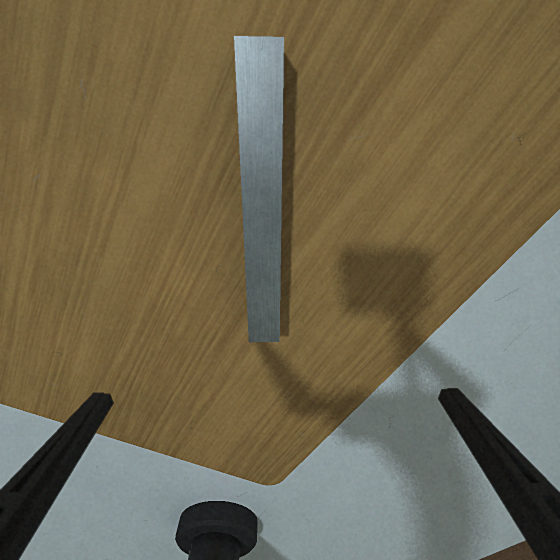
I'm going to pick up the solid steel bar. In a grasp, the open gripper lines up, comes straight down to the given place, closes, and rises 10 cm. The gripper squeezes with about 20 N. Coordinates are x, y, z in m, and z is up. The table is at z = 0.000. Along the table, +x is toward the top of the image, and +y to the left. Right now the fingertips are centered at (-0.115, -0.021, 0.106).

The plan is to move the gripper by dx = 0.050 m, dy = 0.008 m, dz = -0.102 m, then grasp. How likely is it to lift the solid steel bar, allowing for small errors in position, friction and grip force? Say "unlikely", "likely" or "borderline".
likely

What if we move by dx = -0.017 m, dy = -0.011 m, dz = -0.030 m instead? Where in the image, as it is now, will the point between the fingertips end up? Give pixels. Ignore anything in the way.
(301, 365)

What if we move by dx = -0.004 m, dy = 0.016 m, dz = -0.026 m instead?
(237, 348)
